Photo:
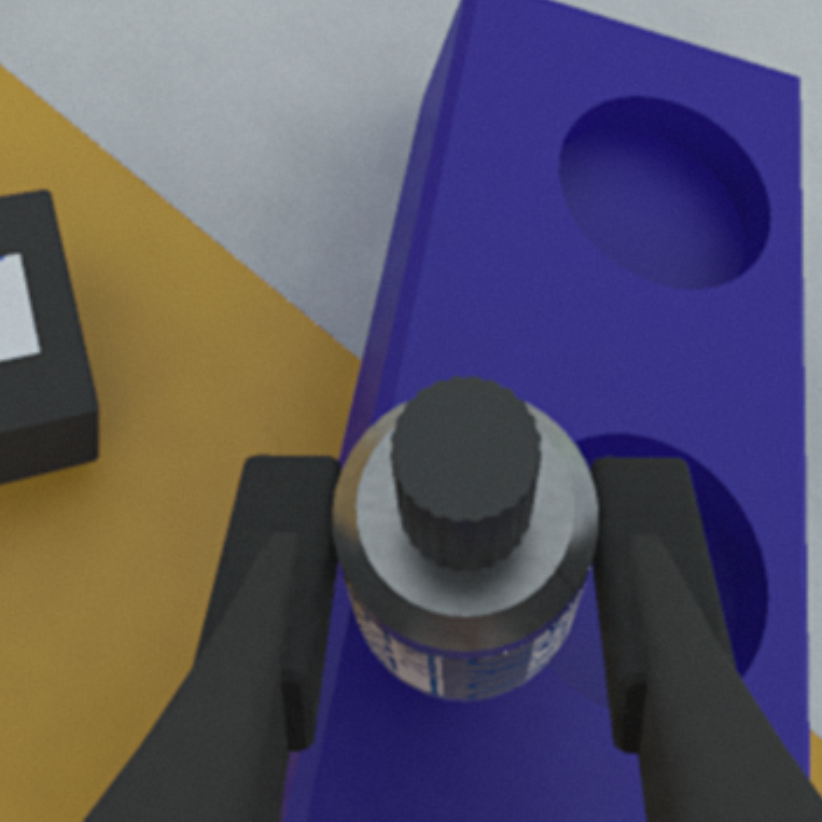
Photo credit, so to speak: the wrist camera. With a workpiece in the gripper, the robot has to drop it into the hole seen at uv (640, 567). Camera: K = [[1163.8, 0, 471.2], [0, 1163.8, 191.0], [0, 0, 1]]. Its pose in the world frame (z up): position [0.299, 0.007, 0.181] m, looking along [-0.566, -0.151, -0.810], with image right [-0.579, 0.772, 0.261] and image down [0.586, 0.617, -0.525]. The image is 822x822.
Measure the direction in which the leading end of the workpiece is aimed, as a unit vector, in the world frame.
[-0.15, 0.20, -0.97]
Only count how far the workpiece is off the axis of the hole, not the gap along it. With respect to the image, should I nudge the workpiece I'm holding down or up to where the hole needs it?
up
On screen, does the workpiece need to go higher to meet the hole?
Yes
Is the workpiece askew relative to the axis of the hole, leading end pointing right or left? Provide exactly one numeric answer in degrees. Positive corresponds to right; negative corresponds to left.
+15
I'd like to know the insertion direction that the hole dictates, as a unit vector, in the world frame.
[0.00, 0.00, -1.00]
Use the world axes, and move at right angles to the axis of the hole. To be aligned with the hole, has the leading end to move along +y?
Yes
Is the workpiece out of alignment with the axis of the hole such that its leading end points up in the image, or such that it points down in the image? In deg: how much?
0 degrees
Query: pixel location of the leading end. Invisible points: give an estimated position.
(464, 586)
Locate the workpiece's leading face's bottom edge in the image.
(464, 681)
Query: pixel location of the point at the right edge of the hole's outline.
(767, 576)
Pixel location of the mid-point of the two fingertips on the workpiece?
(465, 489)
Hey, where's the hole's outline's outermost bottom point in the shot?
(651, 718)
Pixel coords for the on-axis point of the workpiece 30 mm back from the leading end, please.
(465, 477)
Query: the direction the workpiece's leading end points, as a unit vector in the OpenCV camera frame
[-0.01, 0.55, 0.84]
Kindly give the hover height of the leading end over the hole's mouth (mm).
6 mm
